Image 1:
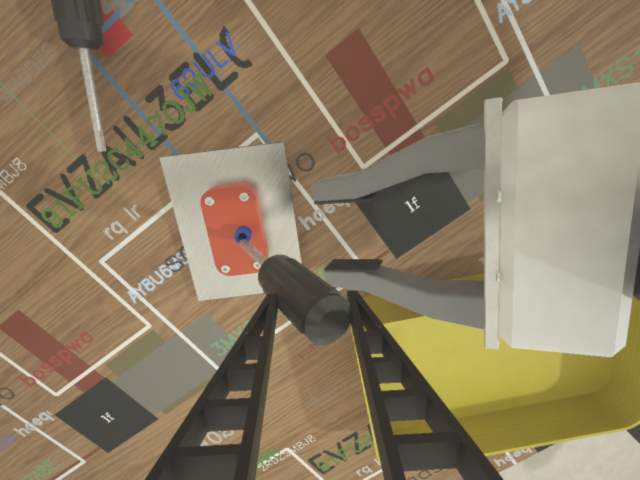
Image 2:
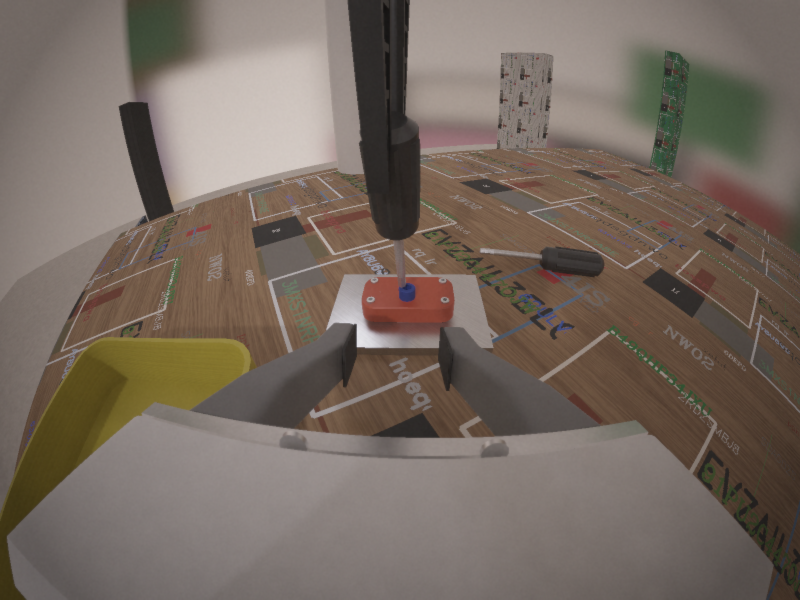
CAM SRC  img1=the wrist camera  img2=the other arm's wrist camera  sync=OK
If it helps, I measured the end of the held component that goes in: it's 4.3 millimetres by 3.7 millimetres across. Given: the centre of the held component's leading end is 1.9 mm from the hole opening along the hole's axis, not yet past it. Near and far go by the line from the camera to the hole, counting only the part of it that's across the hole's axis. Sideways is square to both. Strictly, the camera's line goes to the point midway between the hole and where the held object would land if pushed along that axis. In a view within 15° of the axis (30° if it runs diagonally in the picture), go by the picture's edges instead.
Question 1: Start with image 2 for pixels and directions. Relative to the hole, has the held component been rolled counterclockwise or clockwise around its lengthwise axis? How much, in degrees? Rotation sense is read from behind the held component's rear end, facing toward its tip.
Unclear from this view: probably between 25° clockwise and 4° counterclockwise. A closer look or another angle would help.

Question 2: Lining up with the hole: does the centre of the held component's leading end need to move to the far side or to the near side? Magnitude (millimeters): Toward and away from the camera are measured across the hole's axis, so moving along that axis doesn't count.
0.0 mm

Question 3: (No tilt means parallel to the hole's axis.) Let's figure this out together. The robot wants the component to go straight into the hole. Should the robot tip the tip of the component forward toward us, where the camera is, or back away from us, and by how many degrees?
Forward toward us, 26 degrees.

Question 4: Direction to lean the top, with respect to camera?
Away from the camera.

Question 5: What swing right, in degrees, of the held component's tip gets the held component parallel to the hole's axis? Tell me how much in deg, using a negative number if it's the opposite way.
-1

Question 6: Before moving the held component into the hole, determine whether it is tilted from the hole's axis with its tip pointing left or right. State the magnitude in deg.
right, 1°

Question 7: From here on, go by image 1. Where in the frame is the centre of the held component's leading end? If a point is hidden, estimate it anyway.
(242, 242)

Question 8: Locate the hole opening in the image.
(242, 237)

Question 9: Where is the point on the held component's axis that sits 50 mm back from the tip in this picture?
(279, 275)

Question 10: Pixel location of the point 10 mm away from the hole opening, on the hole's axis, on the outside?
(239, 243)

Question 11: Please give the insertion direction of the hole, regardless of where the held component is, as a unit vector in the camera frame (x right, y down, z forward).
[-0.05, -0.37, 0.93]

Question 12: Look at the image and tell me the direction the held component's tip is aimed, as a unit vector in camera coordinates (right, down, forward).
[-0.48, -0.28, 0.83]

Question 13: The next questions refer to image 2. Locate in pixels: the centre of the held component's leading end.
(402, 284)

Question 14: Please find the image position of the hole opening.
(407, 287)

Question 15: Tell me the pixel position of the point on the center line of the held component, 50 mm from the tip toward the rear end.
(396, 220)

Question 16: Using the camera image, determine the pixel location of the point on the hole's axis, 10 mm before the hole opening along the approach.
(406, 270)

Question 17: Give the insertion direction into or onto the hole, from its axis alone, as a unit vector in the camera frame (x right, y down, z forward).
[0.03, 0.79, 0.61]

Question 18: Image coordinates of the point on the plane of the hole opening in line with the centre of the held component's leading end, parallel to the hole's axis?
(402, 287)

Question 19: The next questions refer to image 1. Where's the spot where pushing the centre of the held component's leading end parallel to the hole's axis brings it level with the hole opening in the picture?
(243, 241)

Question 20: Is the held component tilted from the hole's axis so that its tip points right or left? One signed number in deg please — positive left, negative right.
21

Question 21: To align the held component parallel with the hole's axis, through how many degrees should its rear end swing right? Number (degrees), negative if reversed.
-21
